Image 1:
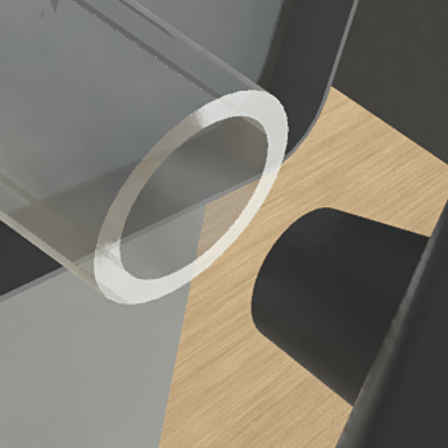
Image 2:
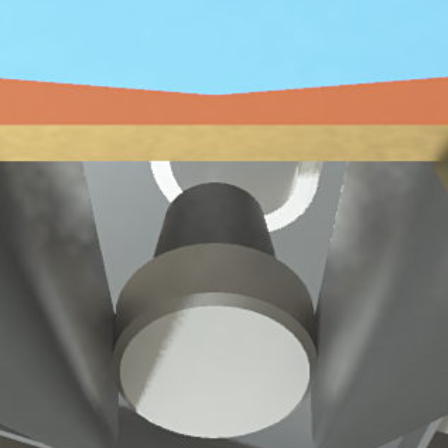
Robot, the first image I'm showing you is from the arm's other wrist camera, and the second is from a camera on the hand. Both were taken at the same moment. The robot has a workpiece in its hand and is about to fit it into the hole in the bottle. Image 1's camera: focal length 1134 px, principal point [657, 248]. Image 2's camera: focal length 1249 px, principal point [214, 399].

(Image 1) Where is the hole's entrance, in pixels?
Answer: [198, 198]

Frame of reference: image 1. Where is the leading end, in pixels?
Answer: [302, 272]

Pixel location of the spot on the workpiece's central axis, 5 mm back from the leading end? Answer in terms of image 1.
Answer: [348, 296]

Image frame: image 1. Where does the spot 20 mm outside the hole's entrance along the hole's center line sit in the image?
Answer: [374, 323]

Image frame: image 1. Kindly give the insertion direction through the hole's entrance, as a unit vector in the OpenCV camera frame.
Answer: [-0.82, -0.55, 0.13]

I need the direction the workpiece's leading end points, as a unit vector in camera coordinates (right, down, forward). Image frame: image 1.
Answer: [-0.87, -0.41, 0.27]

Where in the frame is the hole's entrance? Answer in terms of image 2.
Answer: [233, 166]

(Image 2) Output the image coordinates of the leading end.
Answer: [214, 222]

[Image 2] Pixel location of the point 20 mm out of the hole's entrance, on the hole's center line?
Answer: [201, 263]

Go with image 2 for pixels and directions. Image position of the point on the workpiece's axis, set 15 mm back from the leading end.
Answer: [214, 303]

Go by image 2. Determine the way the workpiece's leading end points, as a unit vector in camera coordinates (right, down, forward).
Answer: [0.00, -0.73, 0.68]

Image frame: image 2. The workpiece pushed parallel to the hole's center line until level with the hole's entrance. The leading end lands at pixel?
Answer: [233, 166]

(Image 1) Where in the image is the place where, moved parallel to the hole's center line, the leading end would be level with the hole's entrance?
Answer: [198, 198]

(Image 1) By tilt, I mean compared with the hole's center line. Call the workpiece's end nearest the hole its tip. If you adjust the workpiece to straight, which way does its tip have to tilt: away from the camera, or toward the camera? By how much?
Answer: Toward the camera, 10 degrees

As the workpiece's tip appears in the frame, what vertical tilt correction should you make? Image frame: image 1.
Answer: Tip tilted up

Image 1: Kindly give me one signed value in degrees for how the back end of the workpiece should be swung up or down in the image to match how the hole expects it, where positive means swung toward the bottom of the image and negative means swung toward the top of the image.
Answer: +7°
